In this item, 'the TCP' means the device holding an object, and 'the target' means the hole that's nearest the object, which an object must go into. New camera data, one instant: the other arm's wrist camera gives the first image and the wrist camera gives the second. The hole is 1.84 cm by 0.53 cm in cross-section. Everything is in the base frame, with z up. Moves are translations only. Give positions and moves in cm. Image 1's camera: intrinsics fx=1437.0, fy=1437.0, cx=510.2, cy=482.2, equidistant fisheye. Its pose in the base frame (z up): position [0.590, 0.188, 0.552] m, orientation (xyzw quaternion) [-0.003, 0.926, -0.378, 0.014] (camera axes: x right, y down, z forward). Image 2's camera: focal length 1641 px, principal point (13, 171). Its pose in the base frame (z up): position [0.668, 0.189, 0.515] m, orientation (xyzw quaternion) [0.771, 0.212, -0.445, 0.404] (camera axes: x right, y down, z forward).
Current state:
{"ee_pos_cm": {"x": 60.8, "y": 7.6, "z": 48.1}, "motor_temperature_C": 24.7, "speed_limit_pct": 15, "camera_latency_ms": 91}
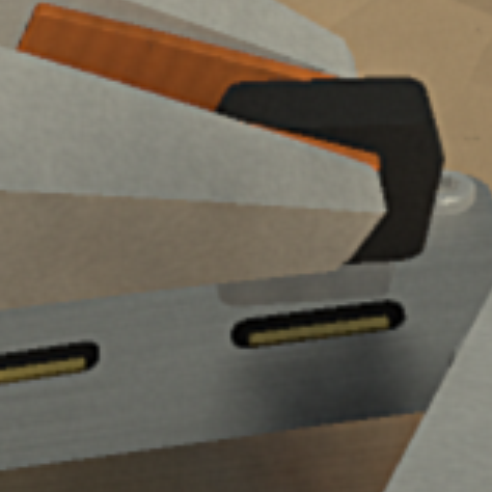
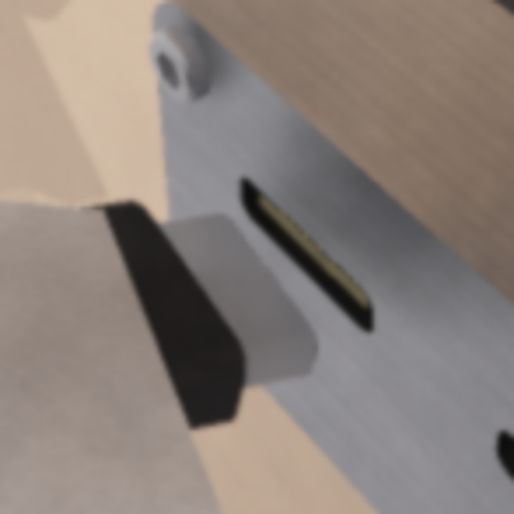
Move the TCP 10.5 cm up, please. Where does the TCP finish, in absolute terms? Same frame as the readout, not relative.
{"x": 60.8, "y": 7.6, "z": 58.6}
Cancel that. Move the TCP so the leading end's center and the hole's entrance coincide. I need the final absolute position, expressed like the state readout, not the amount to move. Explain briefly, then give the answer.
Now at {"x": 60.8, "y": 7.6, "z": 48.1}
Move by {"x": -0.1, "y": 0.1, "z": -0.5}
x: 60.8 - 0.1 = 60.7
y: 7.6 + 0.1 = 7.7
z: 48.1 - 0.5 = 47.6
Final answer: {"x": 60.7, "y": 7.7, "z": 47.6}
